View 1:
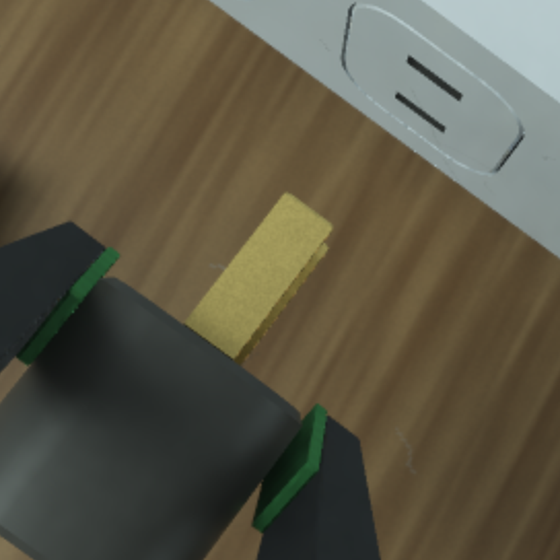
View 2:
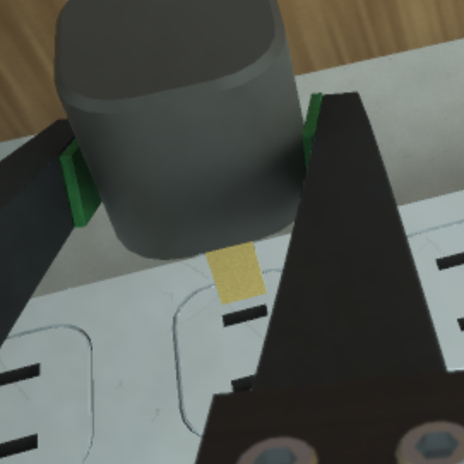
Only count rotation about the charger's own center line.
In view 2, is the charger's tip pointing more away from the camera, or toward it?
Away
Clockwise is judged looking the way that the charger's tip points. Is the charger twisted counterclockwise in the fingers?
Yes
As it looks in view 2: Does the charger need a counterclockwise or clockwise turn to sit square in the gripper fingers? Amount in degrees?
11.1° clockwise
